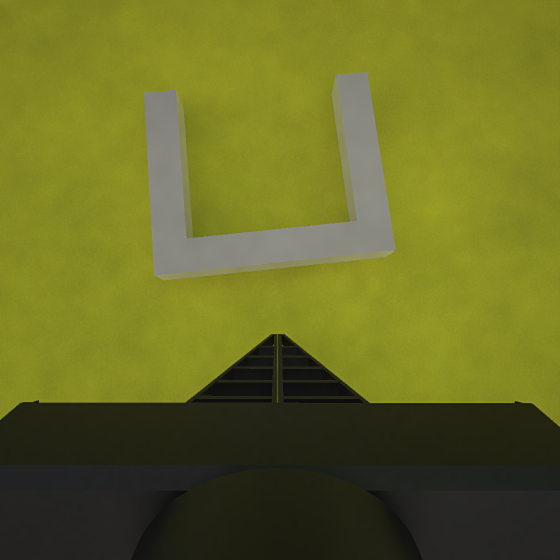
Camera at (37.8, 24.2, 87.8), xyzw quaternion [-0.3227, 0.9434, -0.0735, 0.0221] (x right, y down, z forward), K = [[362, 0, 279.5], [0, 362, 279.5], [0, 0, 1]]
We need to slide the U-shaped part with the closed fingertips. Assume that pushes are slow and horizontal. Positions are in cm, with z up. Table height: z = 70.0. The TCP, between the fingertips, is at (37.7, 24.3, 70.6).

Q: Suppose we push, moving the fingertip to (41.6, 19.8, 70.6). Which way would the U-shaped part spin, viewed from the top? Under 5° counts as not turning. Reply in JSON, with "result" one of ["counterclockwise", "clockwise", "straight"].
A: {"result": "straight"}
